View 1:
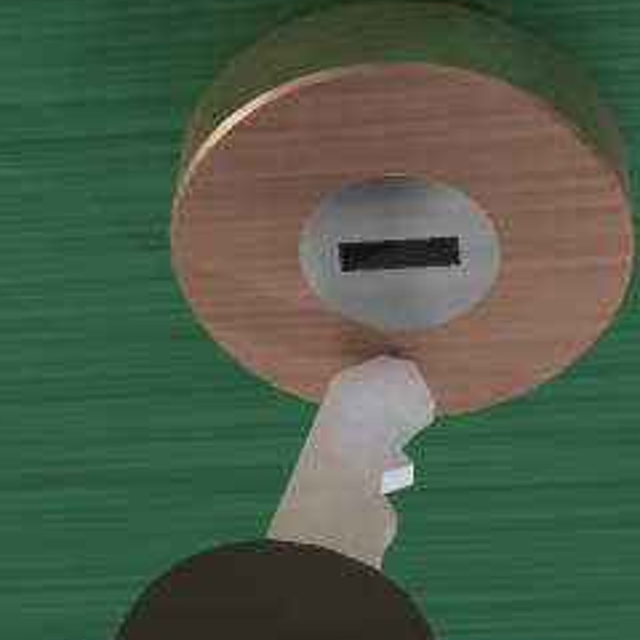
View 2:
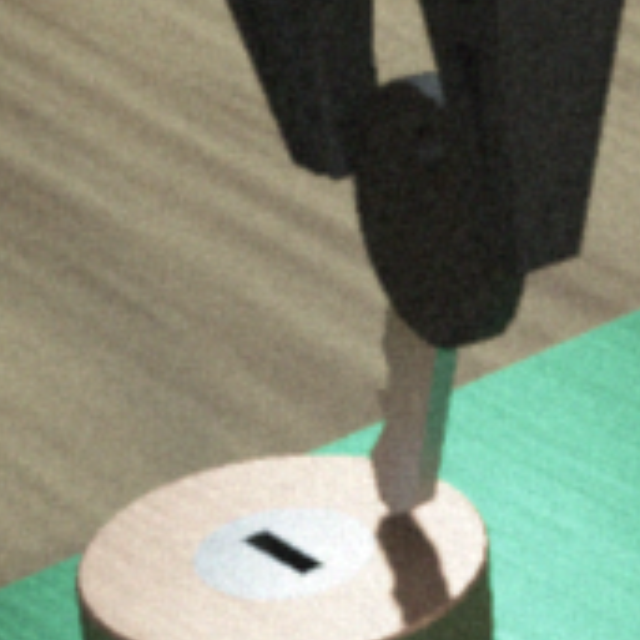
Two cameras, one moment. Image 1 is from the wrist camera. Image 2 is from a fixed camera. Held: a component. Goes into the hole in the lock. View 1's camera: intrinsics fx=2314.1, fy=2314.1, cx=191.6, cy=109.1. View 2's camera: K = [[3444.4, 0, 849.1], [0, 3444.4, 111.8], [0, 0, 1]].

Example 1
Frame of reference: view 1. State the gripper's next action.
Tilt the component's back end 14 deg to the right and 3 deg toward the viewer, pivoting on its tip. Twist it 9 deg anticlockwise, as seen from its back end. Move the component 10.1 mm toward the viewer. Then guide it straight in.
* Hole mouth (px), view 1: (399, 253)
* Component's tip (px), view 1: (397, 368)
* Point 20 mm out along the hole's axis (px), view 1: (391, 465)
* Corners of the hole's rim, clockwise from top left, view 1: (337, 242), (457, 235), (461, 264), (341, 271)
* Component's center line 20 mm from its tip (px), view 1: (313, 584)
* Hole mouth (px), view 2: (283, 552)
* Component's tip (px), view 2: (396, 504)
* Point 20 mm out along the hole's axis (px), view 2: (262, 318)
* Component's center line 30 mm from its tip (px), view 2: (441, 190)
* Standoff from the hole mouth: 0.5 mm
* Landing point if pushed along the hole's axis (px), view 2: (396, 510)
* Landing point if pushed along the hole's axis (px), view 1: (397, 363)

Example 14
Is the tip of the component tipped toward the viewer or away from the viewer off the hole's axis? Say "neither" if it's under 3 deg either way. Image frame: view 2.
Away
